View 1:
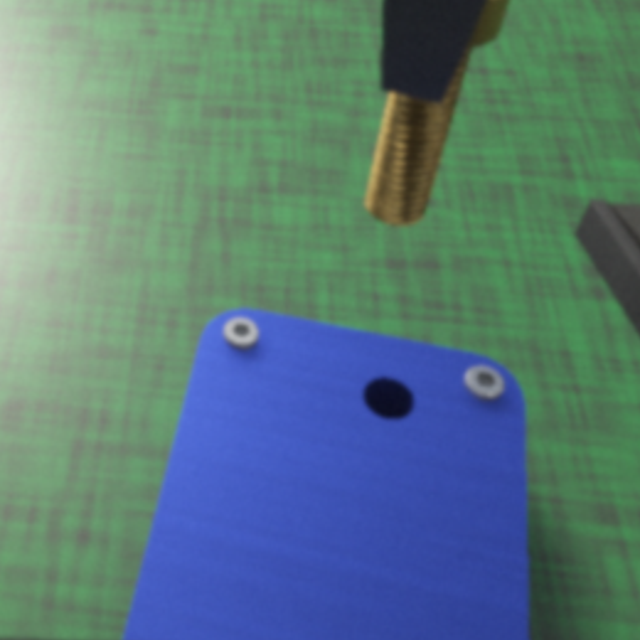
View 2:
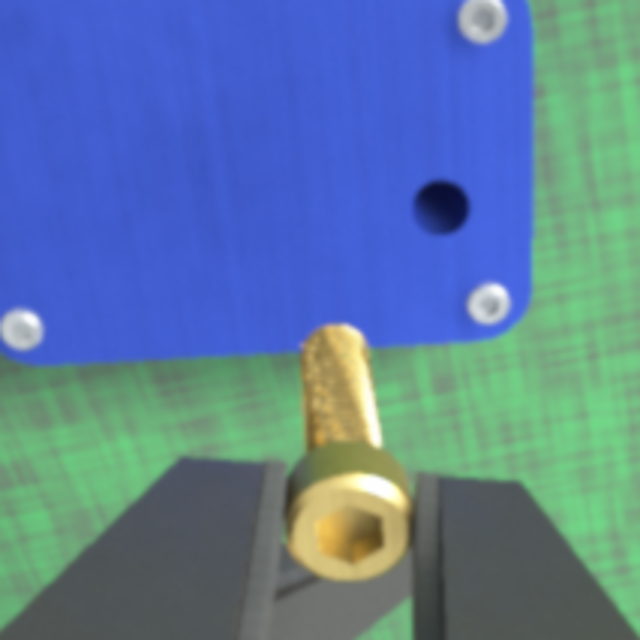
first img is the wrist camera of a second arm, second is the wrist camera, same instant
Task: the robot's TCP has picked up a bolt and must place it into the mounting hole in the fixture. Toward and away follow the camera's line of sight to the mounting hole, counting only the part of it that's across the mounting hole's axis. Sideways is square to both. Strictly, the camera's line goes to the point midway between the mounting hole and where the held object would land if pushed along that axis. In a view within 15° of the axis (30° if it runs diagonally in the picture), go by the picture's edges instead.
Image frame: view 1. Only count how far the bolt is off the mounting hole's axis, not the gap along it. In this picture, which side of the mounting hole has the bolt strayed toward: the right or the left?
It has strayed toward the left.

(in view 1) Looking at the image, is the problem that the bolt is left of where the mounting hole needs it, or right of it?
It's left of it.

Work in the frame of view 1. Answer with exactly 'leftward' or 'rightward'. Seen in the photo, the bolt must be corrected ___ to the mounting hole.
rightward

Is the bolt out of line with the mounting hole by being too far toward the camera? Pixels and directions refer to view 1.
Yes

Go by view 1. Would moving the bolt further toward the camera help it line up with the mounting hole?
No

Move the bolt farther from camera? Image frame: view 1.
Yes

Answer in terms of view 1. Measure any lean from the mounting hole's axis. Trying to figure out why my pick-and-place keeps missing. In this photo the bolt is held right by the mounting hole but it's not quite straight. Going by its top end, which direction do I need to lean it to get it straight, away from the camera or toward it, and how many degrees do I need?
Toward the camera, 4°

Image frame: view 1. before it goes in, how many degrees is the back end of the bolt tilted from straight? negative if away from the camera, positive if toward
-4°
